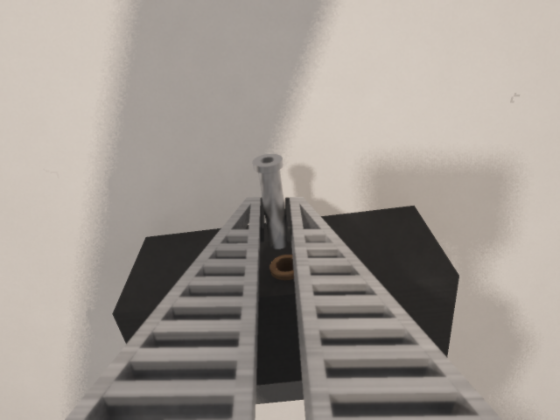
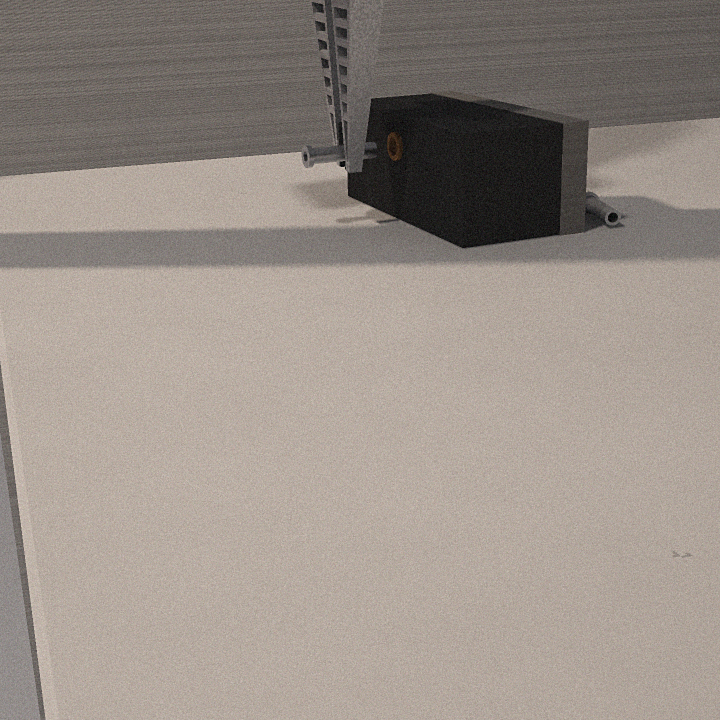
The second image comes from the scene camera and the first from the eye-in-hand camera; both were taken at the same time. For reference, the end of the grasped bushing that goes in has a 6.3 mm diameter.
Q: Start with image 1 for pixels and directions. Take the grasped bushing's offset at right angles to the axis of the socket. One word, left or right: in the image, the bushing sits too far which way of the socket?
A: left

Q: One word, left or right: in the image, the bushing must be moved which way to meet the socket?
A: right

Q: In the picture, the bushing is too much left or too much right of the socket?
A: Too much left
